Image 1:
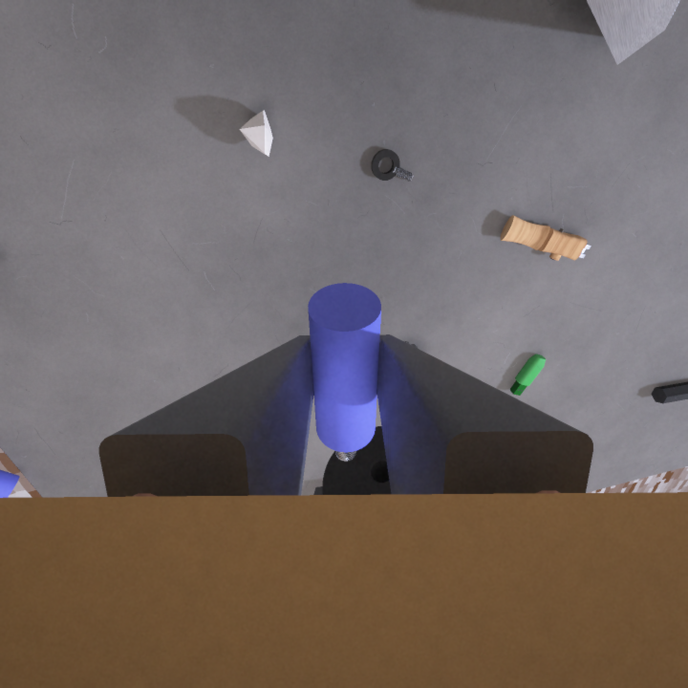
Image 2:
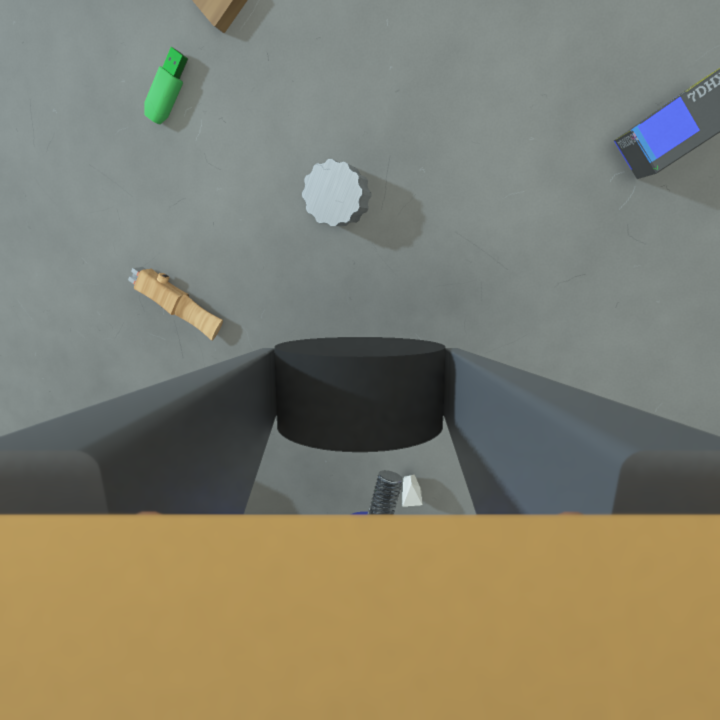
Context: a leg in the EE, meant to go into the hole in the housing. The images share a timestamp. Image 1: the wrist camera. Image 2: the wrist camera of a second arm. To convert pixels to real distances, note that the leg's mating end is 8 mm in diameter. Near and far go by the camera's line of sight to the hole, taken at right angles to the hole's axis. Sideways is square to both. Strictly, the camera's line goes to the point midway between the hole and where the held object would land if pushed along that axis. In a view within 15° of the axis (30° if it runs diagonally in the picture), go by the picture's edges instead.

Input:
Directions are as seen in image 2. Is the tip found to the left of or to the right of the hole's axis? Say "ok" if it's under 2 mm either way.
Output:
Right
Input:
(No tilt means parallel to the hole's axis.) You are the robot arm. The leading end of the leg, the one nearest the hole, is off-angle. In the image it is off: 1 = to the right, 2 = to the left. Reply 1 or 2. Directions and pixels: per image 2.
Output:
1
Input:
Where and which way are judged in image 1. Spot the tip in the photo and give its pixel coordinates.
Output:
(345, 452)
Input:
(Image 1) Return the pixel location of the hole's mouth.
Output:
(381, 470)
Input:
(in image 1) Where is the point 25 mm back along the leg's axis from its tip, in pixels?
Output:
(345, 413)
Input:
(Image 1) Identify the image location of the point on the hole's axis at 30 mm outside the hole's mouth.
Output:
(366, 431)
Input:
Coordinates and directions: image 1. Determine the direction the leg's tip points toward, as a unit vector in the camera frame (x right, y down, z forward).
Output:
[0.01, 0.69, 0.72]
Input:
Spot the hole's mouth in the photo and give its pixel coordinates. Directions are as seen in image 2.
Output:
(356, 420)
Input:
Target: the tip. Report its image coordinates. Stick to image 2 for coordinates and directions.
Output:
(391, 475)
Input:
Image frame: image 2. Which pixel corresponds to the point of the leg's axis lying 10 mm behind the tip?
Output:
(383, 505)
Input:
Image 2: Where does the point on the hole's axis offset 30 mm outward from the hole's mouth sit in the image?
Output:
(356, 515)
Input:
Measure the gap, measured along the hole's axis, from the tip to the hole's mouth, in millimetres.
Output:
17
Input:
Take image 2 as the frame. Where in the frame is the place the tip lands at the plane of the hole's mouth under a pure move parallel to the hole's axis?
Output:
(391, 419)
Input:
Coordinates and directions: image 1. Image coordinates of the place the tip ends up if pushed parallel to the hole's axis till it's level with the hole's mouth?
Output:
(356, 472)
